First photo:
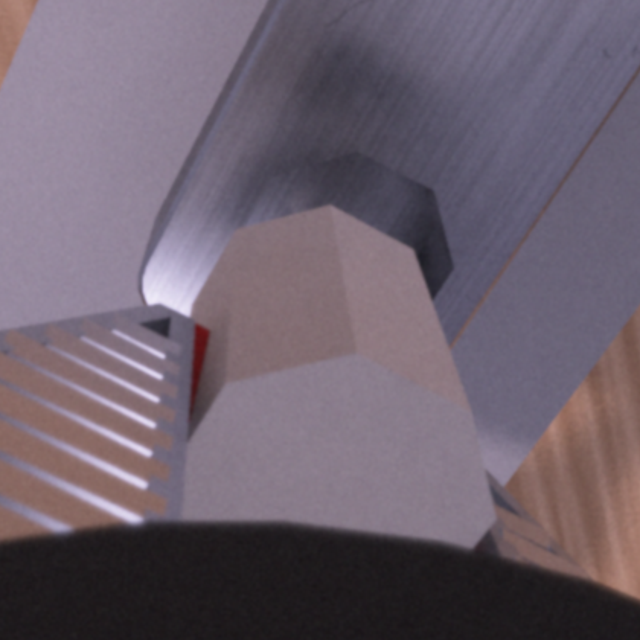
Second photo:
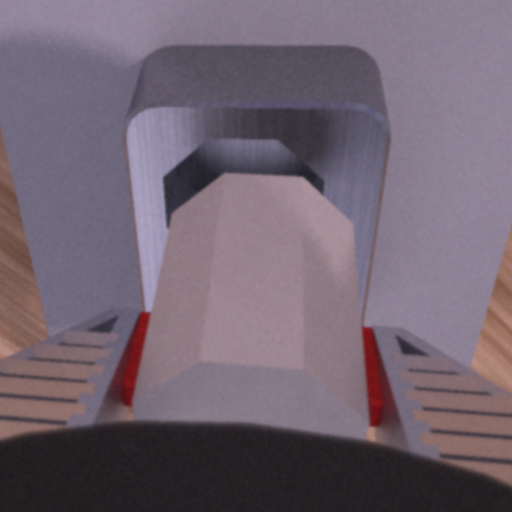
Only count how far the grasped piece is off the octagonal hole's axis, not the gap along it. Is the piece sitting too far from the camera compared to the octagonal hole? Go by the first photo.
Yes

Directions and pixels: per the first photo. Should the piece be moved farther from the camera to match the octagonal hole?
No

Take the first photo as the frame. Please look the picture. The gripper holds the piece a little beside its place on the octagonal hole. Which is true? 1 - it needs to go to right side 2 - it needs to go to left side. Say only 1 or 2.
1

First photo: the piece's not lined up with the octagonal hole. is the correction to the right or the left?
to the right

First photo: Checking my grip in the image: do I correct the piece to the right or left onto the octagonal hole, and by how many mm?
Right, 5.0 mm
